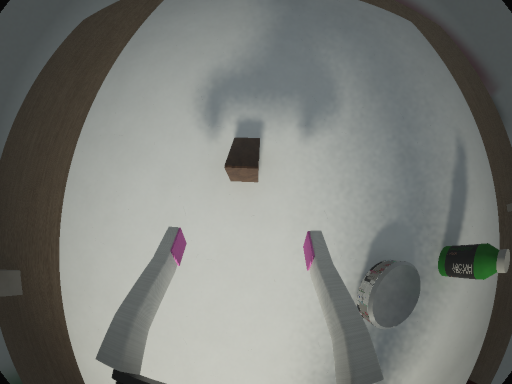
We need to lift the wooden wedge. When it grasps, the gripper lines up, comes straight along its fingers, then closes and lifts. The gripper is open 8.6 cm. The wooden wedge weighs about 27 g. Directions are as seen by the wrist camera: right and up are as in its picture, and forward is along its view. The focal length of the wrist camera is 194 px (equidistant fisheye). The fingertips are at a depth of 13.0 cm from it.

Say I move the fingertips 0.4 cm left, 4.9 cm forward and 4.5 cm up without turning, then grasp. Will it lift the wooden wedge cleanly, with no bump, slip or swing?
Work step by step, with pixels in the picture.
Open fingertips: [197, 178] and [288, 179]
Their height above the table: 4.4 cm
Way in: clear.
Between the pads: nothing. They close 0.6 cm short of it.
Answer: No.
